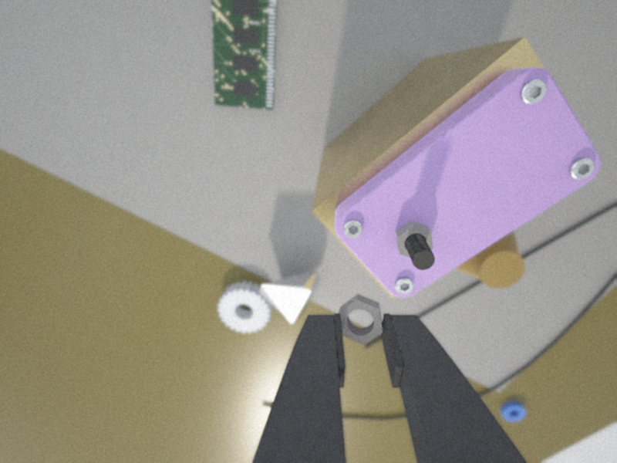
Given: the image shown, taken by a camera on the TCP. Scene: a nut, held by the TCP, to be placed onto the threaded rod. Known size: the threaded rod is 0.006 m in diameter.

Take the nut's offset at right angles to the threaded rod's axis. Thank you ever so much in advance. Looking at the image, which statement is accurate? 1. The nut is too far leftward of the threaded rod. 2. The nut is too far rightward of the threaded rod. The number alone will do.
1
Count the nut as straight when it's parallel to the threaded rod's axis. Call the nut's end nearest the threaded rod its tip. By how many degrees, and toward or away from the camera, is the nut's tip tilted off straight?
18 degrees, away from the camera.
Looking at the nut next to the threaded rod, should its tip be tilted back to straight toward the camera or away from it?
Its tip should be tilted back toward the camera.
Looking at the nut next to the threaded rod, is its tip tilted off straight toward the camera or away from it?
Its tip is tilted off away from the camera.
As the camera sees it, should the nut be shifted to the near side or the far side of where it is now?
the near side
